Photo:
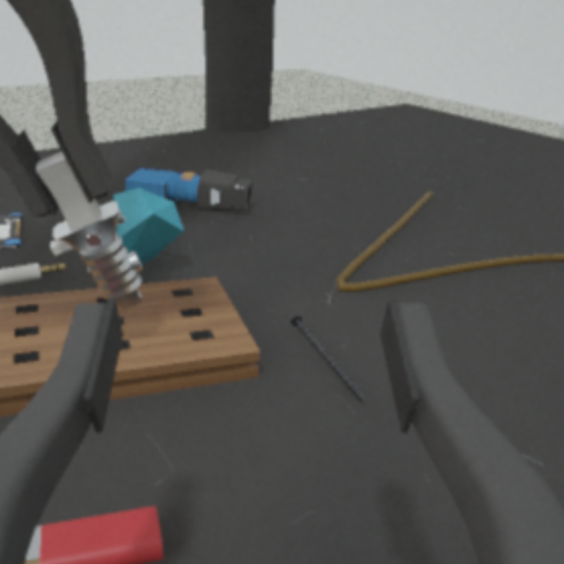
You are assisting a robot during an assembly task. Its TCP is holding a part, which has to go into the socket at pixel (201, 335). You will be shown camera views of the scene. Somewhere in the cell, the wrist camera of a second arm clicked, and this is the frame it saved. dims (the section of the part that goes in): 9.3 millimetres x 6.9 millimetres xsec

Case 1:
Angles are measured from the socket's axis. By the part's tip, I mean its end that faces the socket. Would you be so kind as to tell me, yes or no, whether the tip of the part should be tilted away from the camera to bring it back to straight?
No
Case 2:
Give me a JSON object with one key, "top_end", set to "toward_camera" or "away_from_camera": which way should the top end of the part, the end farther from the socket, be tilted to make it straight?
{"top_end": "away_from_camera"}
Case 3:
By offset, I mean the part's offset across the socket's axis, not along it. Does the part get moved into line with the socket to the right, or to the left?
right
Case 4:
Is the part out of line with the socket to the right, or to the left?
left
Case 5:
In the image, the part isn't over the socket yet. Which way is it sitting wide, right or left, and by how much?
Left, 28.5 mm
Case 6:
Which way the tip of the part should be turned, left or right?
It should be turned to the left.
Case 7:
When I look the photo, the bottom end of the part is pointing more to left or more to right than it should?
right
